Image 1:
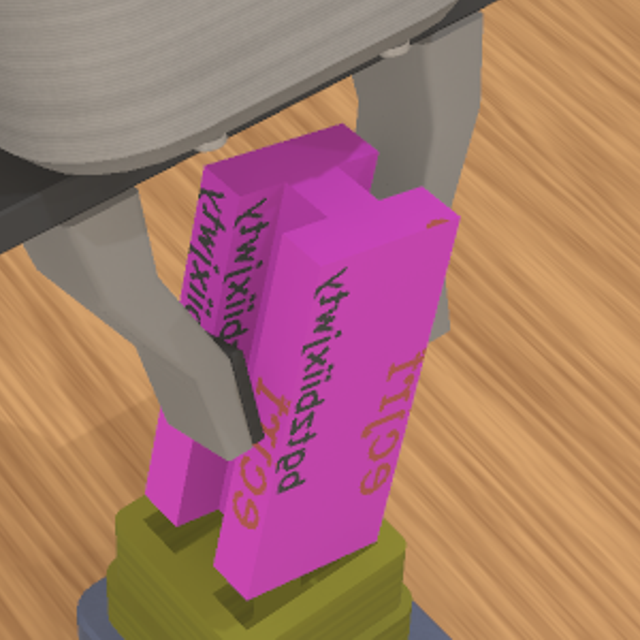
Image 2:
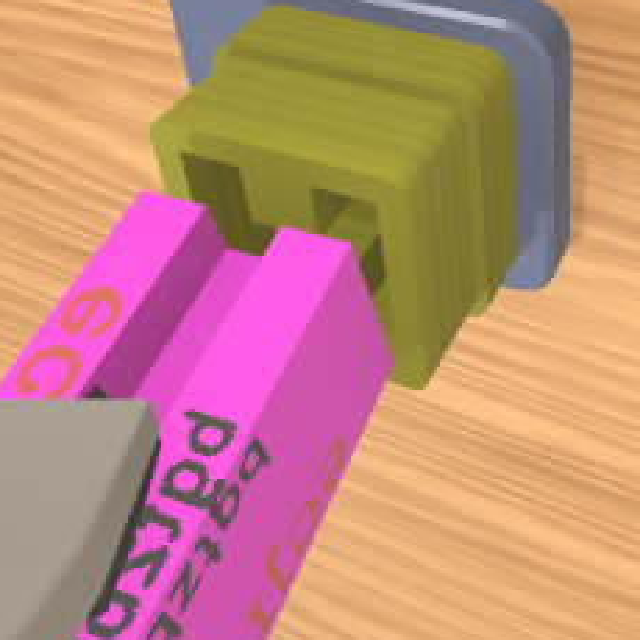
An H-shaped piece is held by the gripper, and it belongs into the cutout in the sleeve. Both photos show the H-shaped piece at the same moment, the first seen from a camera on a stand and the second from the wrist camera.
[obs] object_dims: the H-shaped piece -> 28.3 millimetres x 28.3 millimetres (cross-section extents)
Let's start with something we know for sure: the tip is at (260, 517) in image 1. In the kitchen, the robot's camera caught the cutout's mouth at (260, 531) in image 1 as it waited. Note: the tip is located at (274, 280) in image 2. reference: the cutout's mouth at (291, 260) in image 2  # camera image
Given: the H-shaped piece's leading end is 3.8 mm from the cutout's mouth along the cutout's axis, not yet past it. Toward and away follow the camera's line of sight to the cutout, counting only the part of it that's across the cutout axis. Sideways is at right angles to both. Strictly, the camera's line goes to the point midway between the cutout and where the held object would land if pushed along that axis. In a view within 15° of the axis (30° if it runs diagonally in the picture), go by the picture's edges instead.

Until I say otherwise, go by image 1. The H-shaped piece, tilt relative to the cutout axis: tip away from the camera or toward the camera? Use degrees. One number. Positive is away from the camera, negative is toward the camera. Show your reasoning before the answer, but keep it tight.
If it were straight, the H-shaped piece would be seen about 38° from end-on
It's seen about 48° from end-on
Its rear end leans 48 - 38 = 10° away from the camera, so its tip points toward the camera
So: -10
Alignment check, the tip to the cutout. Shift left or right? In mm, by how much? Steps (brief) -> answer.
Tip at (260, 517), cutout at (260, 531)
Gap along the axis ≈ 3.8 mm
Pushed straight in, it lands at (260, 531)
Its miss has a component of 0.2 px right
Scale that way ≈ 5.88 px/mm
Offset = 0.2 / 5.88 = 0.0 mm
So: 0.0 mm
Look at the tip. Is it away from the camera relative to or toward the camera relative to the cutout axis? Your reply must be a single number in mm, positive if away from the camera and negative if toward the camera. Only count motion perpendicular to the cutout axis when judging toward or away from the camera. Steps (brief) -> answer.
Image 1: tip at (260, 517), cutout at (260, 531)
Image 2: tip at (274, 280), cutout at (291, 260)
Let g be the gap along the axis, d the offset away from image 1's camera, and s the offset to the right in image 1
s ≈ 0.0 mm
In image 1 it looks 2.3 mm out along the axis: 0.61 g + 0.8 d = 2.3
In image 2 it looks 3.2 mm out along the axis: 0.83 g + 0.05 d + 0.55 s = 3.2
Solving: g = 3.9 mm, d = -0.1 mm
So: -0.1
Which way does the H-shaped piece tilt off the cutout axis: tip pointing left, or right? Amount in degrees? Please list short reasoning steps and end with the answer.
Tip at (260, 517)
50 mm back along its center line: (312, 283)
If it were straight, that would be at (265, 316)
The difference has a component of 46.3 px right
At about 6.43 px/mm, that's 46.3 / 6.43 = 7.2 mm
Its rear end leans asin(7.2 / 50) = 8° that way, so its tip points left
So: Left, 8°
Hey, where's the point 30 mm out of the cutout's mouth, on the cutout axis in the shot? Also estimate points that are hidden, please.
(262, 416)
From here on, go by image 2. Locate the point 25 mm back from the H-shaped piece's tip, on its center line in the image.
(164, 469)
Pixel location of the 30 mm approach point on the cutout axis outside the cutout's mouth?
(135, 450)
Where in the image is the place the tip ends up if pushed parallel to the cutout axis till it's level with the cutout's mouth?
(291, 260)
